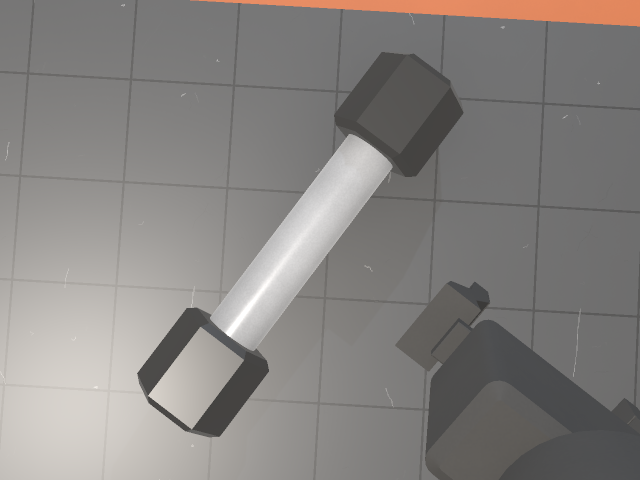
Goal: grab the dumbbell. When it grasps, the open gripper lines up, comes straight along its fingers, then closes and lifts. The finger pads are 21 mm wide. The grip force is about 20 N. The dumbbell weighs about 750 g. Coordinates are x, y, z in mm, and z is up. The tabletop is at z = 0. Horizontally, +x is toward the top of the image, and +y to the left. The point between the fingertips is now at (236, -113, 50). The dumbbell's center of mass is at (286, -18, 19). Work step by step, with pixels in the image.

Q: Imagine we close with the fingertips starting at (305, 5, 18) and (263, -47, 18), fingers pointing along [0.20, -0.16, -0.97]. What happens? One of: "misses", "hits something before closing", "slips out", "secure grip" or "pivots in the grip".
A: Open fingertips: (247, 198) and (368, 292)
Their height above the table: 18 mm
Way in: clear.
The fingers overlap it by 17 mm from their tips.
Width at the pads: 23 mm
Once gripped, the pads press on it head-on.
Weight: about 750 g
Center of mass: (301, 242)
The pads can hold that.
Answer: secure grip
